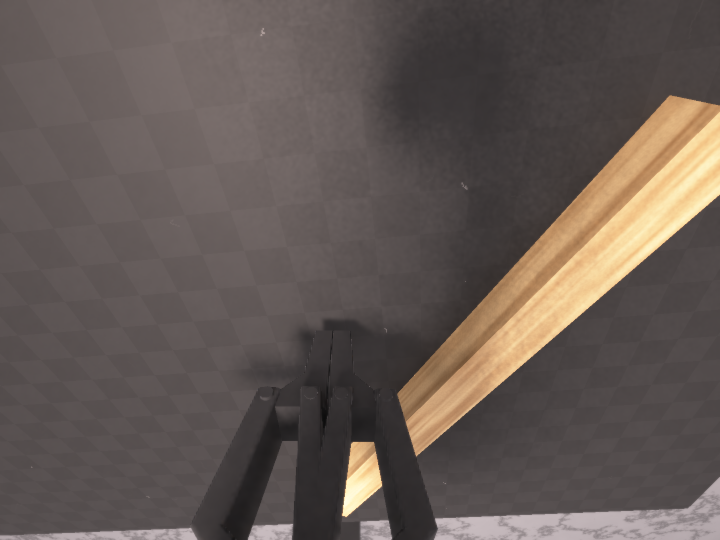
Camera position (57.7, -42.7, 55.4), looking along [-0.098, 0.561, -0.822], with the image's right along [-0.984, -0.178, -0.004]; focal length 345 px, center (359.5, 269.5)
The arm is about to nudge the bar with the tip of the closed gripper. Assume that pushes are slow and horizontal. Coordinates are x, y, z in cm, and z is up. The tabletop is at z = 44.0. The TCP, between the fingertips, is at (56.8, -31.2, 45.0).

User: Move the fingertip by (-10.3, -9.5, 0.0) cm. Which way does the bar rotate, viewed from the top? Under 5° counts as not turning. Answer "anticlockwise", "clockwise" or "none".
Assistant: clockwise

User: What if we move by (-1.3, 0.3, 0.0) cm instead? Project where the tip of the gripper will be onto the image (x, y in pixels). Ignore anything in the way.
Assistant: (362, 356)

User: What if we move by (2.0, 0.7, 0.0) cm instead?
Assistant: (287, 354)

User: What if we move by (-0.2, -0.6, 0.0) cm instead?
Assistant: (341, 339)

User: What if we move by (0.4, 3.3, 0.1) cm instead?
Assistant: (315, 395)
